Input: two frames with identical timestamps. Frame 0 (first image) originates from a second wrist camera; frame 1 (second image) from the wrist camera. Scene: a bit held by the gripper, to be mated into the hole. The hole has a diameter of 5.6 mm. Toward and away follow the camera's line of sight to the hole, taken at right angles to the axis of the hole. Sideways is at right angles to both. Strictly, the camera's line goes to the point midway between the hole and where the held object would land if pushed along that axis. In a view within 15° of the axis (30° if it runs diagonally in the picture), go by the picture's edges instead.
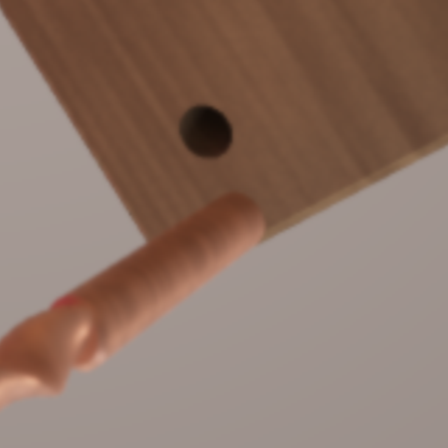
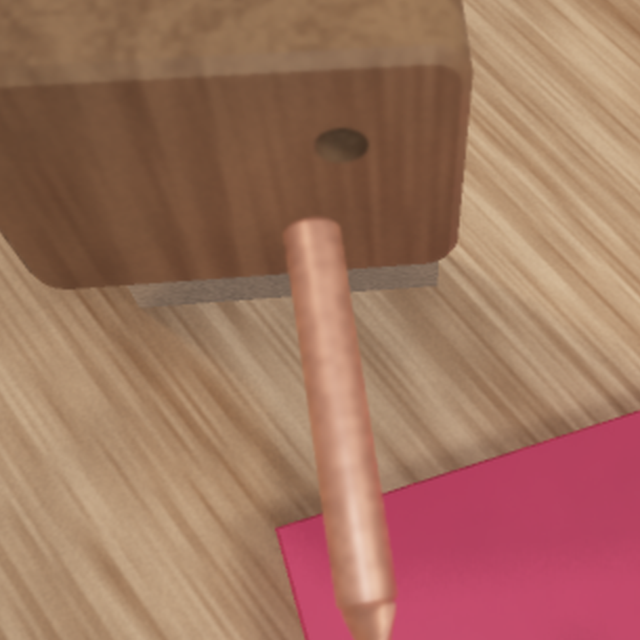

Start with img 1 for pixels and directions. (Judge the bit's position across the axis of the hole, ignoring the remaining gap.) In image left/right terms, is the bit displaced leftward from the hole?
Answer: No

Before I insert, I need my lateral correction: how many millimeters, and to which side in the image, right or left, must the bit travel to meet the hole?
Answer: 7 mm, left

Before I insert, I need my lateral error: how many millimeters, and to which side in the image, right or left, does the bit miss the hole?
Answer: 7 mm, right

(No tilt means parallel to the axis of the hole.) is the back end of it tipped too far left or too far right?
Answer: left

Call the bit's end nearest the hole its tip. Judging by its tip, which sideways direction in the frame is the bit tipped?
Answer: Right

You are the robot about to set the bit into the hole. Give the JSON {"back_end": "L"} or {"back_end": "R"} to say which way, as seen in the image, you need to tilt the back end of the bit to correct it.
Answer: {"back_end": "R"}
